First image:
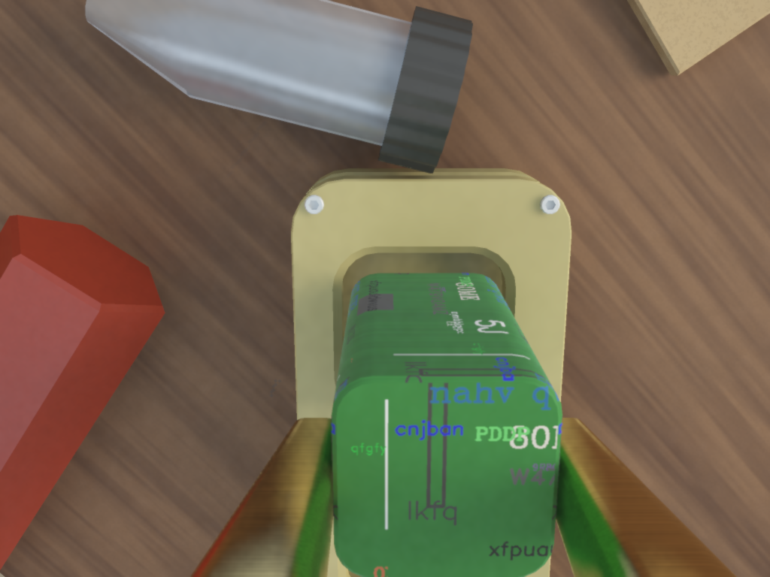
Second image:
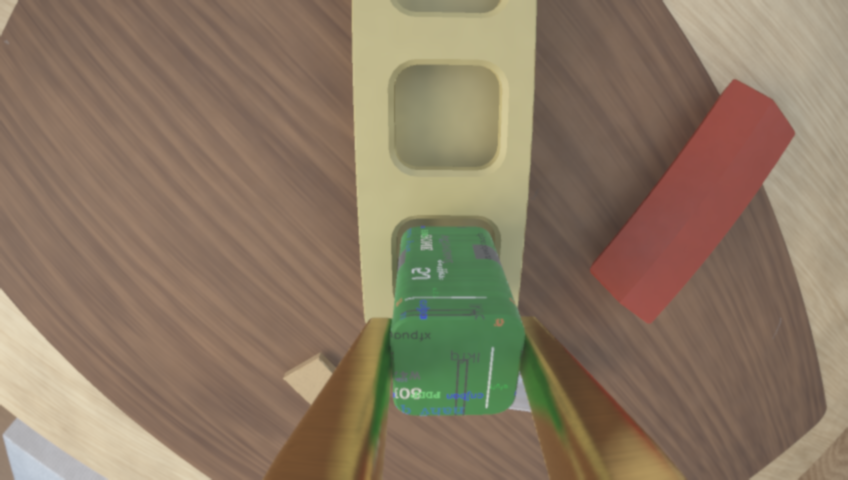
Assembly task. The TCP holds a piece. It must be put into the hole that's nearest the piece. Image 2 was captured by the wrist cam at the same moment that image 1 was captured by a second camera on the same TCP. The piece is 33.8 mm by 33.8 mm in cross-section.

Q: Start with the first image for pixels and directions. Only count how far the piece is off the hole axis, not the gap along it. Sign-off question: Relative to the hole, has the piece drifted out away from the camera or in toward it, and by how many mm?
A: Out away from the camera, 1.1 mm
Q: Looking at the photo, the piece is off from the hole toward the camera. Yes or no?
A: No
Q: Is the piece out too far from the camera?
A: Yes
